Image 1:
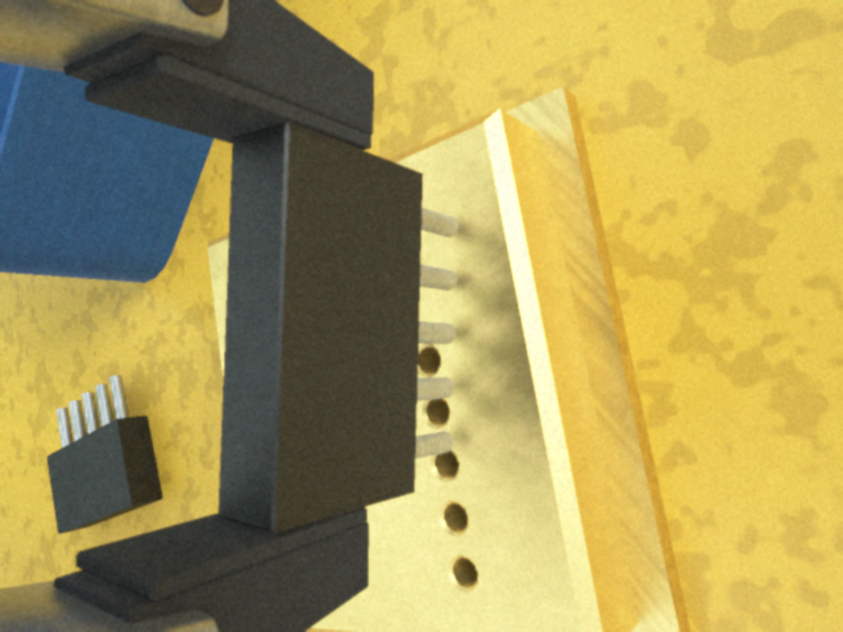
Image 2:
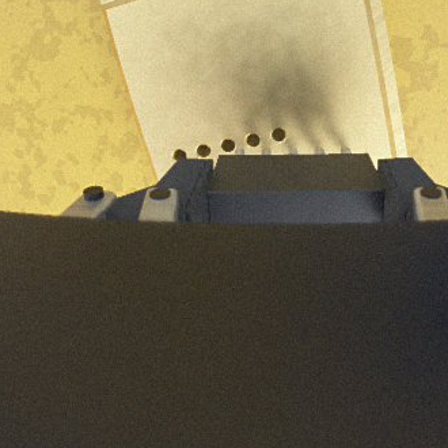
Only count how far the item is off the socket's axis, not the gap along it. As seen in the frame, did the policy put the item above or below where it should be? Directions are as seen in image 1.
Above
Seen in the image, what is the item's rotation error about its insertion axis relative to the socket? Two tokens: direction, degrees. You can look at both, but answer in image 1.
clockwise 12
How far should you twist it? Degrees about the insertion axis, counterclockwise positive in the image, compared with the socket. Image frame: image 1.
+12
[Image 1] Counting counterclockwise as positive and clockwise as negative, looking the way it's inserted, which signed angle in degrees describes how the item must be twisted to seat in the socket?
12°
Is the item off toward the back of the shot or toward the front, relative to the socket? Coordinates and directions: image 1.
Toward the front
